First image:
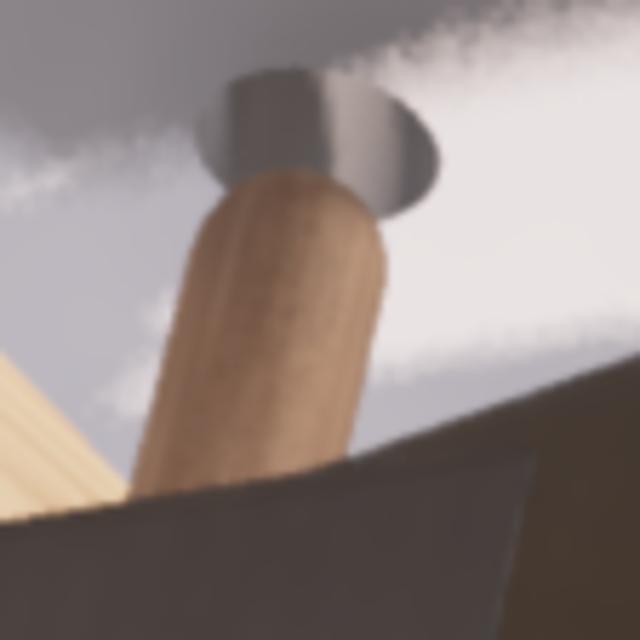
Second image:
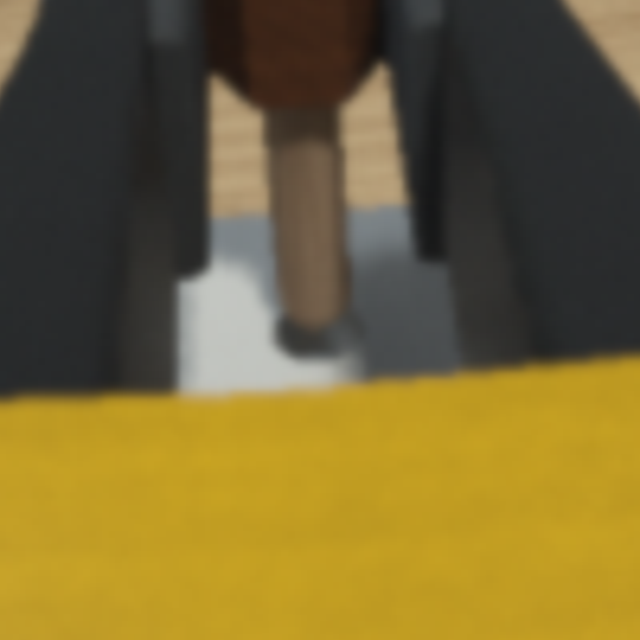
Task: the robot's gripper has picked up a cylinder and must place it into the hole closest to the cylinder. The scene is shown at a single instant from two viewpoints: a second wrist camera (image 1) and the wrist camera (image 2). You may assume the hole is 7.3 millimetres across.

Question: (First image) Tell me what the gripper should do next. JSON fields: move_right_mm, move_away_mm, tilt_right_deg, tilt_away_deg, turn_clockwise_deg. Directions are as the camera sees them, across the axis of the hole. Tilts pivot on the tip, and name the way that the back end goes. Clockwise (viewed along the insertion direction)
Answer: {"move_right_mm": 0.0, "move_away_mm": 0.0, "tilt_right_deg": 0, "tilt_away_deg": 0, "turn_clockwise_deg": 0}
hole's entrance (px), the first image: (316, 150)
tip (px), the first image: (307, 191)
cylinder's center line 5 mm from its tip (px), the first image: (270, 338)
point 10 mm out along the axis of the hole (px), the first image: (242, 445)
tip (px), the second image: (316, 318)
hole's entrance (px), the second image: (317, 331)
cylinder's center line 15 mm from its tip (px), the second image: (305, 166)
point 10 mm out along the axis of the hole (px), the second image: (310, 233)
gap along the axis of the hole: 1.4 mm
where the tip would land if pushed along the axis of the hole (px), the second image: (317, 331)
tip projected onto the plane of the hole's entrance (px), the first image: (317, 150)
